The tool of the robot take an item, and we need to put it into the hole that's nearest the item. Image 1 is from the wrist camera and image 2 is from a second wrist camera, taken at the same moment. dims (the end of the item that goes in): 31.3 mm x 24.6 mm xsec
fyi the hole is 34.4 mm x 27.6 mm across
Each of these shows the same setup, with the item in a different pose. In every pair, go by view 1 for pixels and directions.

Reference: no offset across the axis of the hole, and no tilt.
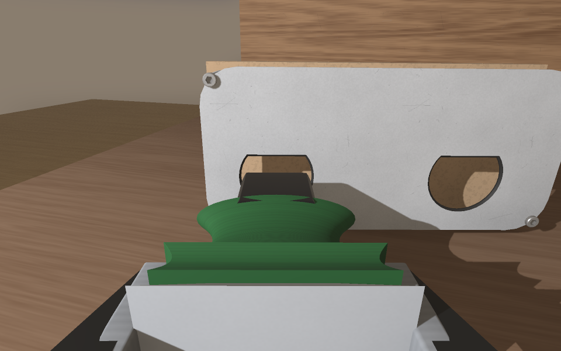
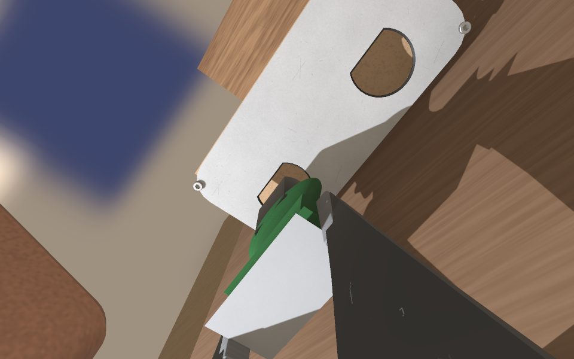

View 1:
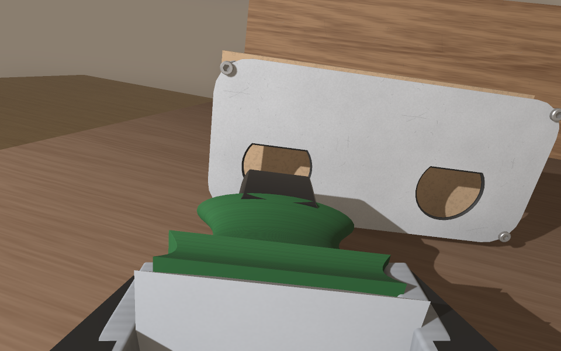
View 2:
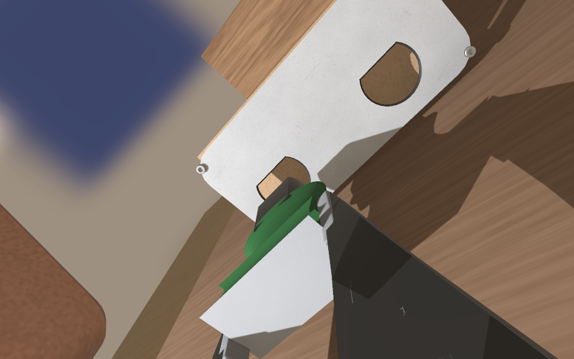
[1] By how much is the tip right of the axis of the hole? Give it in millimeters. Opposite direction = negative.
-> -0.1
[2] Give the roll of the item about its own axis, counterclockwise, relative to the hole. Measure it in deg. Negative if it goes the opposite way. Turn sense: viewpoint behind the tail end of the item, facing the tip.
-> 0
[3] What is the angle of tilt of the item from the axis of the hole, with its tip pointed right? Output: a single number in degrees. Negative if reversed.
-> 0
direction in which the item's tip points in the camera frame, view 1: [-0.01, -0.35, 0.94]

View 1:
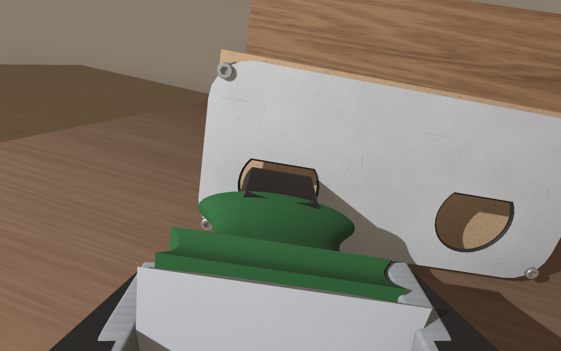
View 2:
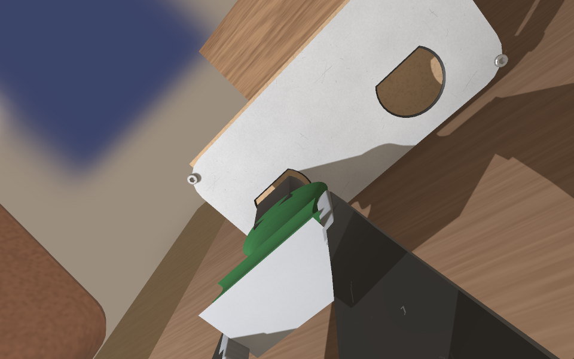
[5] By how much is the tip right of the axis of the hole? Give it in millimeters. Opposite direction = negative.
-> -0.2
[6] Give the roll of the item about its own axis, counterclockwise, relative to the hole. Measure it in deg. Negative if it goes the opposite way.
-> 0
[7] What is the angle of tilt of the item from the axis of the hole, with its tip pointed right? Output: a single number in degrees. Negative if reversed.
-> 0
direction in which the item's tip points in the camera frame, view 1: [0.00, -0.36, 0.93]

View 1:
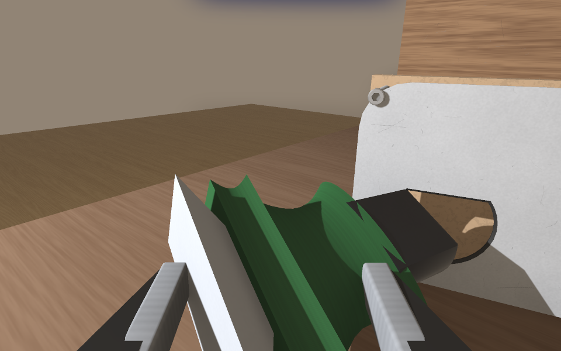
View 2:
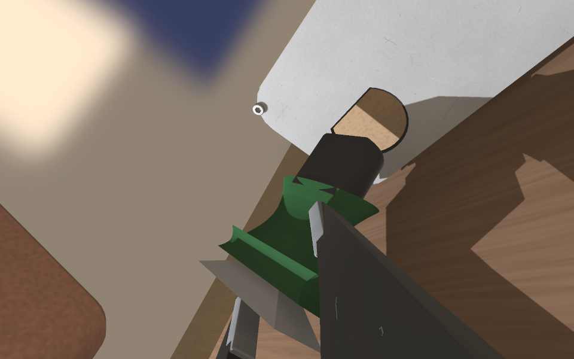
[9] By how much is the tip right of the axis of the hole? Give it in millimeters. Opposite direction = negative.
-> -7.8
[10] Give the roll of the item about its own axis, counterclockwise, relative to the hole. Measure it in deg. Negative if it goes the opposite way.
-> -28
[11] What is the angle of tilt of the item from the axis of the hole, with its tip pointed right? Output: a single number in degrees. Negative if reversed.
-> 34
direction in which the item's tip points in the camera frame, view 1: [0.85, -0.13, 0.51]

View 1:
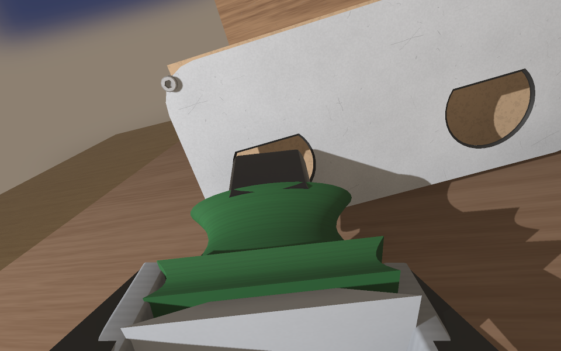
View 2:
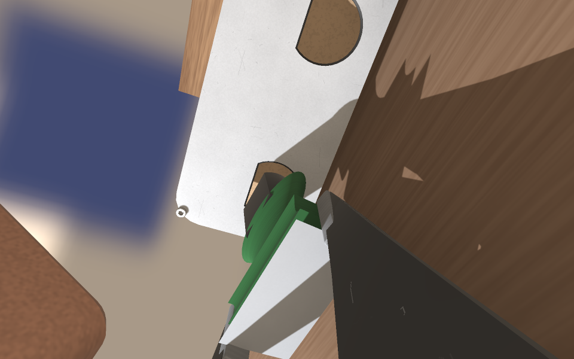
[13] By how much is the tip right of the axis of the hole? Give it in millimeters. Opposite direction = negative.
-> -2.2
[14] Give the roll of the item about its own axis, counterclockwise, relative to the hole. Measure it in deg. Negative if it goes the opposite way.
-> -11
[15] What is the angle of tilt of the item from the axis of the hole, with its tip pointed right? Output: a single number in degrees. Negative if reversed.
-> -2
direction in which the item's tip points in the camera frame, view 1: [-0.05, -0.51, 0.86]
